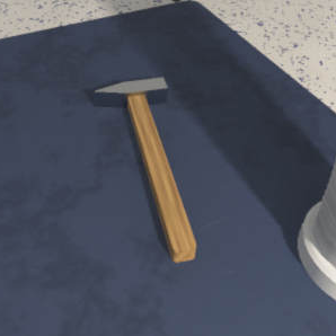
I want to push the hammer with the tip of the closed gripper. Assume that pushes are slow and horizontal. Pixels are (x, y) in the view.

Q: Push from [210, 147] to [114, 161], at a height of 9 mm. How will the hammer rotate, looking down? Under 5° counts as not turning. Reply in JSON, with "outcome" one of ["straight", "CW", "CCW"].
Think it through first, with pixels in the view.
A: In the view, it goes mostly left.
The center of mass is at [139, 101].
The push's line passes below the center of mass.
Pushing left, below the center of mass, turns it clockwise.
Answer: {"outcome": "CW"}
